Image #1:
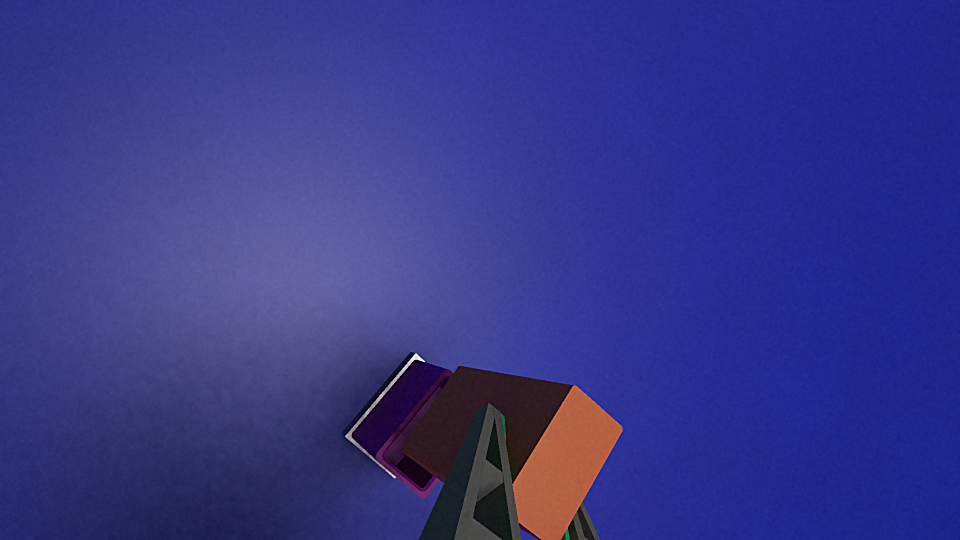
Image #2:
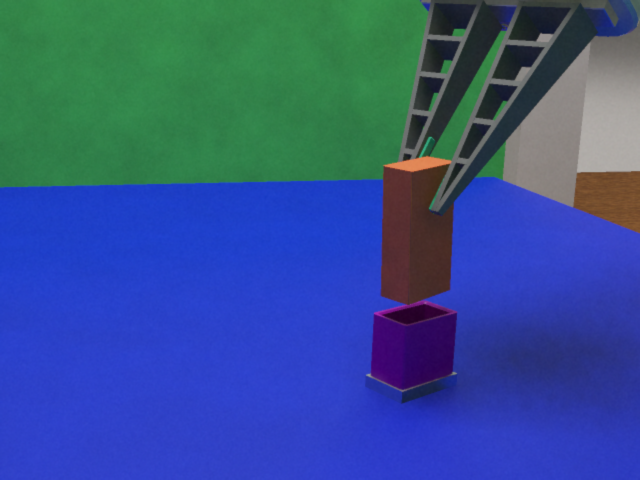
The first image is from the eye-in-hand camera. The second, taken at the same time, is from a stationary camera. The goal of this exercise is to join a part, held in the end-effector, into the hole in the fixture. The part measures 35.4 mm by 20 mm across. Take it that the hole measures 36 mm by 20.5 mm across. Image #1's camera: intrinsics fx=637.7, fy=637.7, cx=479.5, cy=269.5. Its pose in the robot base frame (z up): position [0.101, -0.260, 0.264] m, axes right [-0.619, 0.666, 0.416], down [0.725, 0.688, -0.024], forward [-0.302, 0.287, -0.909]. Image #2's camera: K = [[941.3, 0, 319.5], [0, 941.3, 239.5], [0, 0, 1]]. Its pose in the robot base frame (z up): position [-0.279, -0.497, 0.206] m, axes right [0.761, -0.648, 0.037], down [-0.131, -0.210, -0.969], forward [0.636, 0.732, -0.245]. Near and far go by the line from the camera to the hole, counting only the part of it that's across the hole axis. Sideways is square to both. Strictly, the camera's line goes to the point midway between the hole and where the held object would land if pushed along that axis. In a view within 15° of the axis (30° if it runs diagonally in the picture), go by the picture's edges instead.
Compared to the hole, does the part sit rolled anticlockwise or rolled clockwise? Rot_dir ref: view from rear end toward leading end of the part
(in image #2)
anticlockwise
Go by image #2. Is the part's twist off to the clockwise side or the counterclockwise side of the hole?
counterclockwise
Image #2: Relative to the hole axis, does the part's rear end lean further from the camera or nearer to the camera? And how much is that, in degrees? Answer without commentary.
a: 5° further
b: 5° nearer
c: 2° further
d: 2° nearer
d
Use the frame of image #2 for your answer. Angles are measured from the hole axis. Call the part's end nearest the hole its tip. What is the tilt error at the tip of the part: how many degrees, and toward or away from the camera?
2° away from the camera
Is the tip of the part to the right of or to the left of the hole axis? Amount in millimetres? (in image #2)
left, 0.7 mm
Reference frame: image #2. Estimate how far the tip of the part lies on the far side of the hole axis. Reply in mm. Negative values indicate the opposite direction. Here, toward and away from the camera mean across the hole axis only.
-6.3
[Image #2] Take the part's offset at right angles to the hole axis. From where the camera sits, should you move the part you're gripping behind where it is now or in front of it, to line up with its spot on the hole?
Behind
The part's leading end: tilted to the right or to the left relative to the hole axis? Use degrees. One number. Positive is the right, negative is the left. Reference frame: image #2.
2
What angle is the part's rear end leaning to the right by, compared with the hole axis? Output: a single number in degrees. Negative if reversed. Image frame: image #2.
-2
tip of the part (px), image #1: [451, 422]
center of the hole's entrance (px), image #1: [435, 433]
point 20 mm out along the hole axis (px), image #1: [456, 445]
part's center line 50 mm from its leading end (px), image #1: [523, 449]
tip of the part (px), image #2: [415, 292]
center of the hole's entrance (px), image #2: [415, 312]
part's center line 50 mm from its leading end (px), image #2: [418, 202]
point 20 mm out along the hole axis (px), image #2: [418, 277]
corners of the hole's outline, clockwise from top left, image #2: [379, 313], [424, 302], [452, 311], [406, 323]
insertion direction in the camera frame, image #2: [-0.04, 0.97, 0.24]
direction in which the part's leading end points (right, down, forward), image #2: [0.00, 0.96, 0.28]
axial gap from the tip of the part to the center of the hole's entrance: 13.2 mm
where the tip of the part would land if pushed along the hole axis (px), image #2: [414, 316]
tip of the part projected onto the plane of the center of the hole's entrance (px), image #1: [437, 415]
